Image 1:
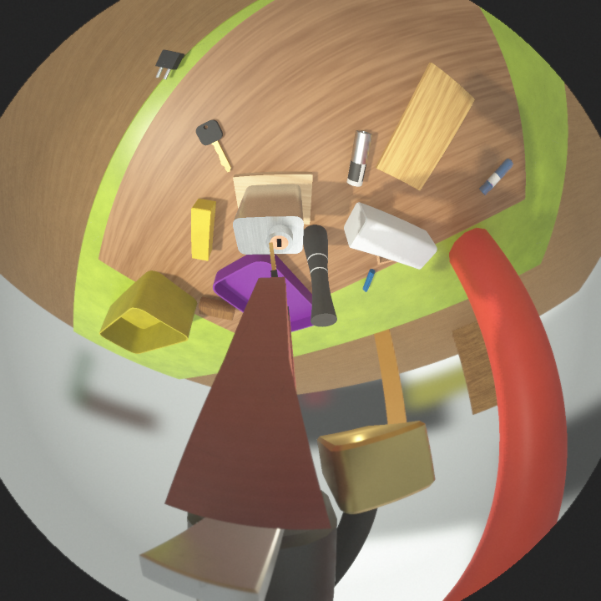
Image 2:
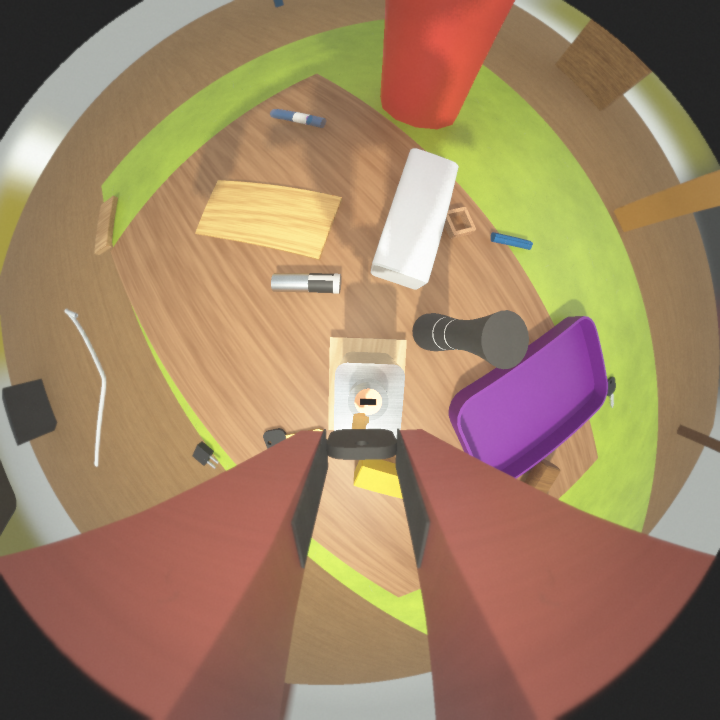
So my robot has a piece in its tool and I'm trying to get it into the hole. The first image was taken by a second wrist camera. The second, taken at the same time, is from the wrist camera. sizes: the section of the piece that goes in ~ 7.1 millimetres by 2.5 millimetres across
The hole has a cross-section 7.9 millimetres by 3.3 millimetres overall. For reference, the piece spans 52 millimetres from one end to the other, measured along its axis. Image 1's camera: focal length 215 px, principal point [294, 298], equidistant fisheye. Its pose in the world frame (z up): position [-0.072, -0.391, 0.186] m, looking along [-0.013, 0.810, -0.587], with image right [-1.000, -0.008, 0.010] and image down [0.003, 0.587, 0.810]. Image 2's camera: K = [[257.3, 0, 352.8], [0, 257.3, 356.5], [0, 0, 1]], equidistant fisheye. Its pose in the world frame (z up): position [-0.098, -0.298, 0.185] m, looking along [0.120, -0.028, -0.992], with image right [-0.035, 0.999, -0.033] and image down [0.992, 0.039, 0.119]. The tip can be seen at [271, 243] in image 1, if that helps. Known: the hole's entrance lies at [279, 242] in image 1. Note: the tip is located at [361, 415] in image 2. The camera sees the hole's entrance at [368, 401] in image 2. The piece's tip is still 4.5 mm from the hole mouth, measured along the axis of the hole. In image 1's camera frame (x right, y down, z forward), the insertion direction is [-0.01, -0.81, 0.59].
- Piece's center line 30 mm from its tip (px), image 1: [274, 275]
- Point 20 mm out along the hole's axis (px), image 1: [278, 262]
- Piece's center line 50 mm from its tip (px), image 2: [361, 451]
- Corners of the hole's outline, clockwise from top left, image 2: [360, 398], [376, 398], [376, 405], [359, 404]
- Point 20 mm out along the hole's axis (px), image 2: [369, 416]
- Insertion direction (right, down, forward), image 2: [0.03, -0.12, 0.99]
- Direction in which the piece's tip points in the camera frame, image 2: [0.03, 0.02, 1.00]
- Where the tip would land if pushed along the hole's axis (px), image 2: [361, 412]
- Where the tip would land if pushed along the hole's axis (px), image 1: [271, 239]
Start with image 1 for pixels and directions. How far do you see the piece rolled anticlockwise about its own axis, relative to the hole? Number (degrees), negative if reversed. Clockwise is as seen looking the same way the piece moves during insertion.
3.1
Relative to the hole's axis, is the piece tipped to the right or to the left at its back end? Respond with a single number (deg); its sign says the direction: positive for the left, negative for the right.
-8.2
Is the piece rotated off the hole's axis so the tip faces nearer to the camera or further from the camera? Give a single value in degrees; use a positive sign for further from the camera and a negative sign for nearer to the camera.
1.1
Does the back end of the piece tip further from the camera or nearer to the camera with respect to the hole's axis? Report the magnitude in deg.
Nearer, 1.1°
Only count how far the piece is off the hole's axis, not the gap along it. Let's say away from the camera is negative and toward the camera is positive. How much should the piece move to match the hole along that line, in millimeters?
-2 mm
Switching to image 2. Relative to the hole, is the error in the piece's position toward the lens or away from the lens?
Away from the lens
